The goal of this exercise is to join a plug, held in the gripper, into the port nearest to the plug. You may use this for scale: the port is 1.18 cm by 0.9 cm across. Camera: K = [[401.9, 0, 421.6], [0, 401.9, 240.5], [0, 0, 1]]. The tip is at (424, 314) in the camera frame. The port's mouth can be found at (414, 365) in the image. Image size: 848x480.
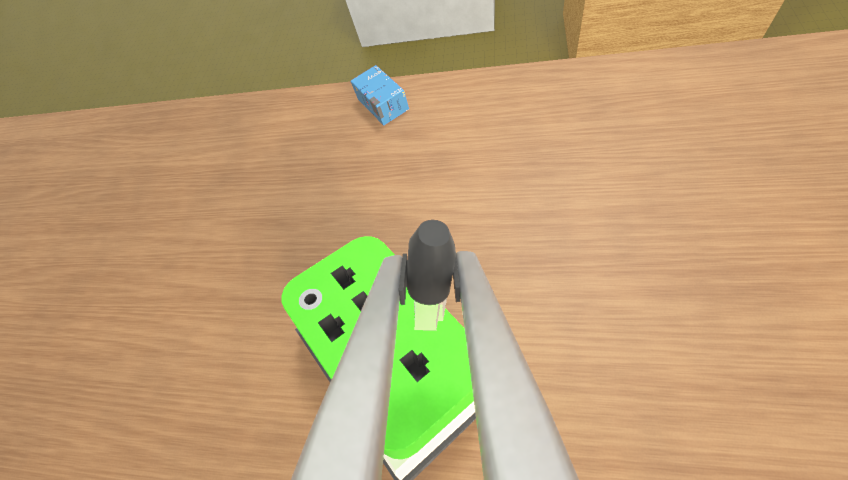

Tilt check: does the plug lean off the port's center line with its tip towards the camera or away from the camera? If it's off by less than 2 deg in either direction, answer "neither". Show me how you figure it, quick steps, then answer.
If it were straight, the plug would be seen about 26° from end-on
It's seen about 34° from end-on
Its rear end leans 34 - 26 = 8° away from the camera, so its tip points towards the camera
Answer: towards

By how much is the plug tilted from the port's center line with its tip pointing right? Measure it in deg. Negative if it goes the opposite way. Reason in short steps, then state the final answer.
Tip at (424, 314)
30 mm back along its center line: (432, 248)
If it were straight, that would be at (419, 262)
The difference has a component of 15.6 px right
At about 3.94 px/mm, that's 15.6 / 3.94 = 4.0 mm
Its rear end leans asin(4.0 / 30) = 8° that way, so its tip points left
Answer: -8

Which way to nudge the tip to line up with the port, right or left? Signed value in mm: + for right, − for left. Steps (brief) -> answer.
Tip at (424, 314), port at (414, 365)
Gap along the axis ≈ 43.9 mm
Pushed straight in, it lands at (430, 362)
Its miss has a component of 16.0 px right
Scale that way ≈ 2.51 px/mm
Offset = 16.0 / 2.51 = 6.4 mm
Answer: -6.4

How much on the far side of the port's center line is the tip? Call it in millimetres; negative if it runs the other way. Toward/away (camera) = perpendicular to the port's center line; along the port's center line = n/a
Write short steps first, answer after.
Tip at (424, 314), port at (414, 365)
Gap along the axis ≈ 43.9 mm
Pushed straight in, it lands at (430, 362)
Its miss has a component of 0.5 px away from the camera
Scale that way ≈ 2.48 px/mm
Offset = 0.5 / 2.48 = 0.2 mm
Answer: 0.2

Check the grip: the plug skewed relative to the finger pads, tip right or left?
left

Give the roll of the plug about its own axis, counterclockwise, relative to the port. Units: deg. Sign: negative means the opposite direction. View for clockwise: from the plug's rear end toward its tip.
-38

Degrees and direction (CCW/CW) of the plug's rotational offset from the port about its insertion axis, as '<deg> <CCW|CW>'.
38 CW
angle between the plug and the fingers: 71 deg
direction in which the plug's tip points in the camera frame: [-0.06, 0.69, 0.72]
